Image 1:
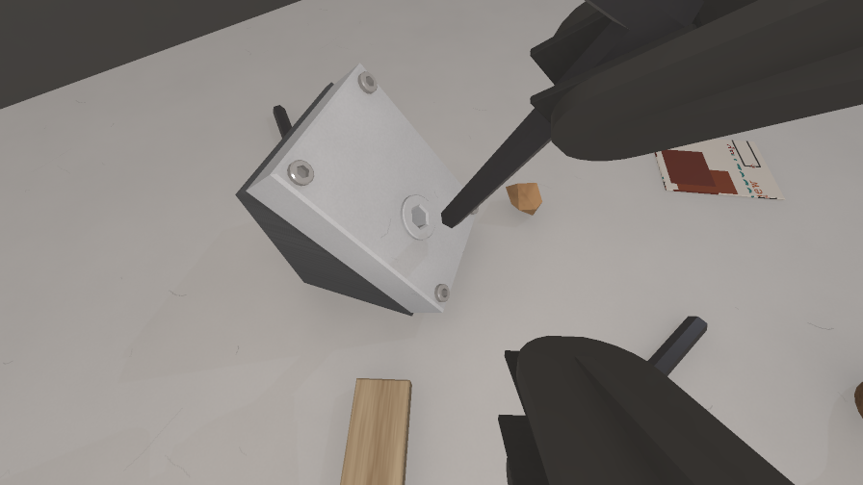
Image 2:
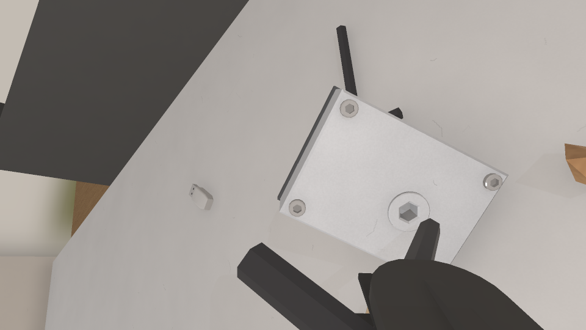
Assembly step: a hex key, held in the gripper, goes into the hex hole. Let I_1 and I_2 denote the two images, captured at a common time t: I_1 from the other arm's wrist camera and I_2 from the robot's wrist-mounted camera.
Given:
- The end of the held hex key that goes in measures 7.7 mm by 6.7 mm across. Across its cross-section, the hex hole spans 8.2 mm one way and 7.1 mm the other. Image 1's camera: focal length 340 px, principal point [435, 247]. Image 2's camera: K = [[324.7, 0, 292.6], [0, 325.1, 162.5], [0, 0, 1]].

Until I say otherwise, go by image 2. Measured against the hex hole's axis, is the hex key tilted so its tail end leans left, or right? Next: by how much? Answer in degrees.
Left, 28°
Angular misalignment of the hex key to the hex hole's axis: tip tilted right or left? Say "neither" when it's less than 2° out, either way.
Right
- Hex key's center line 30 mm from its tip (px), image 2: [421, 255]
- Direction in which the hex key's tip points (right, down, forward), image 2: [0.46, -0.09, 0.88]
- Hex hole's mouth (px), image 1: [420, 216]
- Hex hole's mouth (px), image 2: [409, 212]
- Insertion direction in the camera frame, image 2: [-0.01, -0.21, 0.98]
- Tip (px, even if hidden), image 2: [430, 227]
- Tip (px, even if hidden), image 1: [449, 218]
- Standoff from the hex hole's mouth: 10.8 mm
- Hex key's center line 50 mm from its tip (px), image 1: [530, 137]
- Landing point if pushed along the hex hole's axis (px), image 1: [428, 224]
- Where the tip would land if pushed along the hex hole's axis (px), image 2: [419, 217]
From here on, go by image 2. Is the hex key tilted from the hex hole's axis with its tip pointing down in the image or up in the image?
Down
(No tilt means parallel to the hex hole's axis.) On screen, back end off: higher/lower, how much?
Higher, 5°
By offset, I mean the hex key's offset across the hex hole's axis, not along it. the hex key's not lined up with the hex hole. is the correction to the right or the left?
to the left
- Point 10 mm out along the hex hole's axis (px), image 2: [419, 222]
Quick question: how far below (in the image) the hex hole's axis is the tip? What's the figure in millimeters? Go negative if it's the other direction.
1.9
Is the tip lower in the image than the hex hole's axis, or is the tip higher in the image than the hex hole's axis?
Lower
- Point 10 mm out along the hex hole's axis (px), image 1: [440, 211]
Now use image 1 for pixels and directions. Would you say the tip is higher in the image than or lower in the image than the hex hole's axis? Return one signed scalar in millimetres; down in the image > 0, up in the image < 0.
3.3
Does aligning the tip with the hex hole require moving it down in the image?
No
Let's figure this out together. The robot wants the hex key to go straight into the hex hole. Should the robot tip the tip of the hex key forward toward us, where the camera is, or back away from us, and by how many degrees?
Forward toward us, 25 degrees.
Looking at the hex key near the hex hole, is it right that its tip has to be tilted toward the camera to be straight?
Yes
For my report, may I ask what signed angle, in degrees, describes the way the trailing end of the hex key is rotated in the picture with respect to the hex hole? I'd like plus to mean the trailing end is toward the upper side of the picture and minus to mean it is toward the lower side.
+16°
